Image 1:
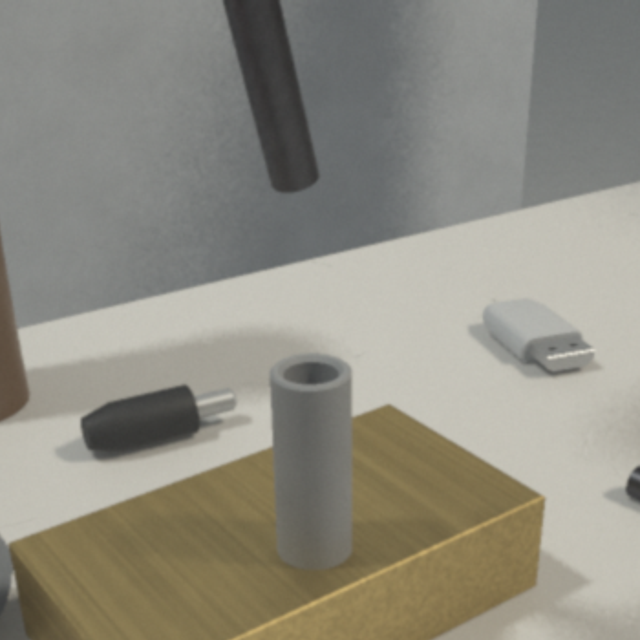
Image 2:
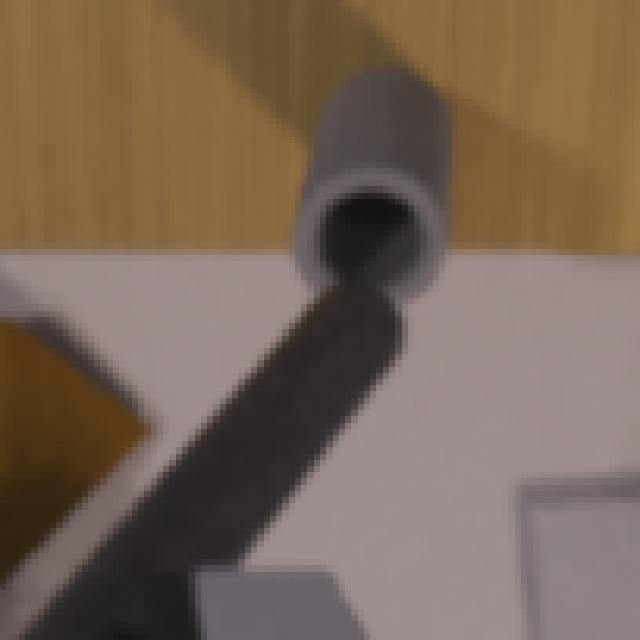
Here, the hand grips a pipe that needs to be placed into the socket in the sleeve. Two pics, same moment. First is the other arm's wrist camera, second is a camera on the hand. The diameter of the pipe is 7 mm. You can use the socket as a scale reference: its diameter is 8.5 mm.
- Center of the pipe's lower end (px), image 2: (356, 329)
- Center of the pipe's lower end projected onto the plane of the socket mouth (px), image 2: (374, 203)
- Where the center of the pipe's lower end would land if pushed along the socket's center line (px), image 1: (300, 361)
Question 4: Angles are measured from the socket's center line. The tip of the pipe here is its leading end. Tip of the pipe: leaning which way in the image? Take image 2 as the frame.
Right
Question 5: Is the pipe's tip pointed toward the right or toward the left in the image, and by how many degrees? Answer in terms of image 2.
Toward the right, 15.8°
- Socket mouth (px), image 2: (368, 243)
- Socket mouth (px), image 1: (310, 369)
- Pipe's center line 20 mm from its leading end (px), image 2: (245, 465)
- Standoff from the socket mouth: 0.0284 m
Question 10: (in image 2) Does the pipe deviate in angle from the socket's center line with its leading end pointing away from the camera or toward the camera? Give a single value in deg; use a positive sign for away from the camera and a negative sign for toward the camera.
-6.6
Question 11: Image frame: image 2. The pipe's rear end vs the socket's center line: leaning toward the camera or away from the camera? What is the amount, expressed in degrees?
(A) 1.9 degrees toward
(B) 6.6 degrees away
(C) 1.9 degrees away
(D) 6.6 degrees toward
B
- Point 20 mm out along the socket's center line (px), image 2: (356, 331)
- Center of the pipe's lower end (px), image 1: (295, 179)
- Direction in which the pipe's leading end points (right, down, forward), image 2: [0.45, -0.53, 0.72]
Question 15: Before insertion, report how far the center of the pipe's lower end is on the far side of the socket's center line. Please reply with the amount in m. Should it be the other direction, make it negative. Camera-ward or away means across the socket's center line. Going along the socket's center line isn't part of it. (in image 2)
-0.0033
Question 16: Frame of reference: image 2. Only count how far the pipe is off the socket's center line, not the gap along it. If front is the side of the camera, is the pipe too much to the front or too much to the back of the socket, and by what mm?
Too much to the front, 3.3 mm.
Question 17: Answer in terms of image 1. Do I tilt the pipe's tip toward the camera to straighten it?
Yes.
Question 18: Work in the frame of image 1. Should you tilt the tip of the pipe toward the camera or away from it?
toward
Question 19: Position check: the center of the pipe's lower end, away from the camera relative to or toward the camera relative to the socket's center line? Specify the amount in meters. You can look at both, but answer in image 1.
0.0029 m away
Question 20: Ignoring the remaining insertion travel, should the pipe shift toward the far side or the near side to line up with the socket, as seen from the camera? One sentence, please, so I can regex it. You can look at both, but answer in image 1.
It should shift toward the near side.
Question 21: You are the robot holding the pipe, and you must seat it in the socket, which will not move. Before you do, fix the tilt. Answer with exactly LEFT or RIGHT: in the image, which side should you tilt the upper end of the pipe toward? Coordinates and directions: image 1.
RIGHT
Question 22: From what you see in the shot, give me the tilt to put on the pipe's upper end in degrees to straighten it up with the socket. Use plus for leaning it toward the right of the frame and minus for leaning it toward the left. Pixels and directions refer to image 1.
10.9°
